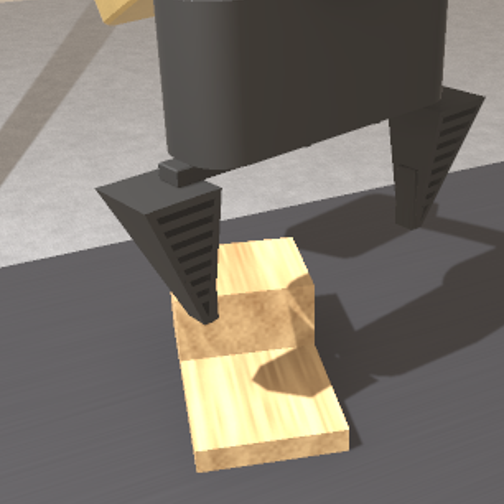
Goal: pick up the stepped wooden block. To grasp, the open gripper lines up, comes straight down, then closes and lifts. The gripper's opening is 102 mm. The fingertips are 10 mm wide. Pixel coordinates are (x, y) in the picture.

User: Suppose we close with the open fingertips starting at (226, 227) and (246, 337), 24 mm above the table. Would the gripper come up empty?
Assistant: No
